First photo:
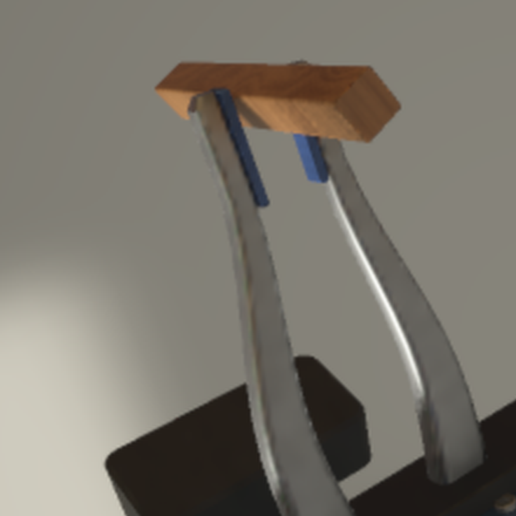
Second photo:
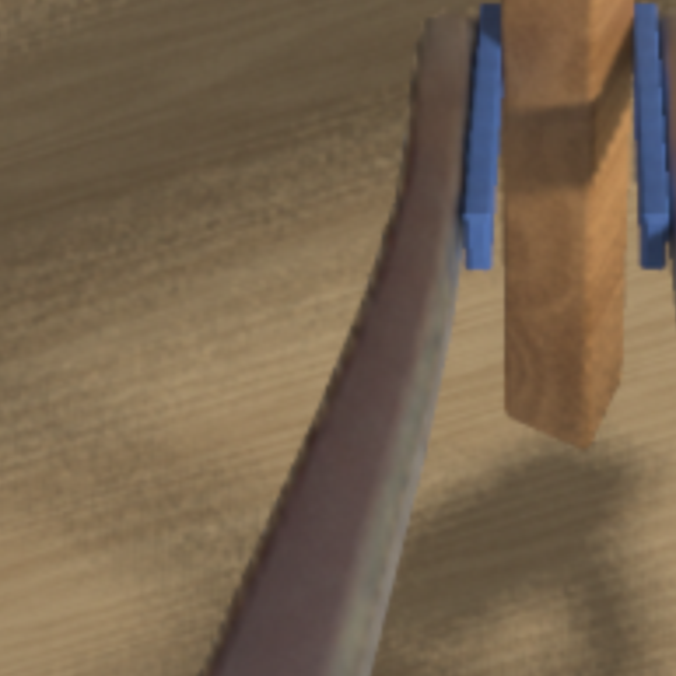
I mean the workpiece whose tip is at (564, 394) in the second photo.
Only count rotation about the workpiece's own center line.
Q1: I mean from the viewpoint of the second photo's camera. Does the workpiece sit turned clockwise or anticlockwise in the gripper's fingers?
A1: clockwise
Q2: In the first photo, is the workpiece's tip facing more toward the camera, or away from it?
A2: toward
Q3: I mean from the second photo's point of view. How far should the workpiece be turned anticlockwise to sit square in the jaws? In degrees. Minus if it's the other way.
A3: 25
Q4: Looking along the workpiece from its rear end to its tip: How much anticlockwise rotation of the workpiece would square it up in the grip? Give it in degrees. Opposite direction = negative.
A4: 25
